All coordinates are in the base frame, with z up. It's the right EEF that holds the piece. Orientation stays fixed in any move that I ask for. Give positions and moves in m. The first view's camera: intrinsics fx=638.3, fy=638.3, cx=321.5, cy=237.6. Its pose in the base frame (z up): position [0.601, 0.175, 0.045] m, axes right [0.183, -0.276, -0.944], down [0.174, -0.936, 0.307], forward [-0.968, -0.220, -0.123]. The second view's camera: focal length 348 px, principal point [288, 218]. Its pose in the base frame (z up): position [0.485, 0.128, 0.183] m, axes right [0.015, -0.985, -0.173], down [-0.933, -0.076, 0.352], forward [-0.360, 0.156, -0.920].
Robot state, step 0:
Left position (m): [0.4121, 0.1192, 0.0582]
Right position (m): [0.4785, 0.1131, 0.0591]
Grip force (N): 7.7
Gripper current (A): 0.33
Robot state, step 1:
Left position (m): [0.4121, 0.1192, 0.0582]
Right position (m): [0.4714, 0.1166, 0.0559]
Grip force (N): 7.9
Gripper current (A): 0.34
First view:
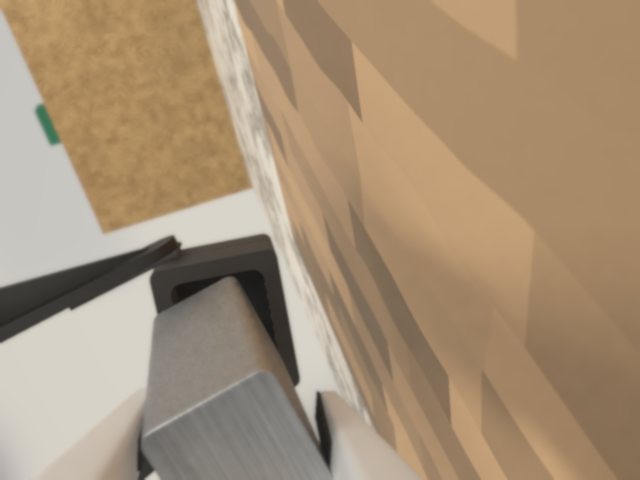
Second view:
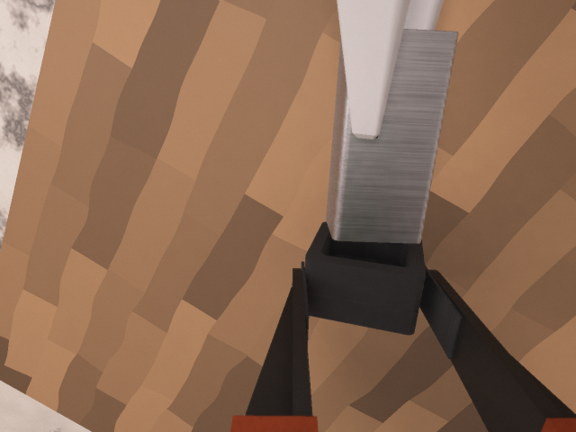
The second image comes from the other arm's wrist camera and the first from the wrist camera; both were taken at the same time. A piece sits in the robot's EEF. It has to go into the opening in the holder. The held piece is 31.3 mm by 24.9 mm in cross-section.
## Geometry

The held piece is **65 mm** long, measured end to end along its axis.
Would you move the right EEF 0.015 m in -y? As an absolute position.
[0.4714, 0.1016, 0.0559]
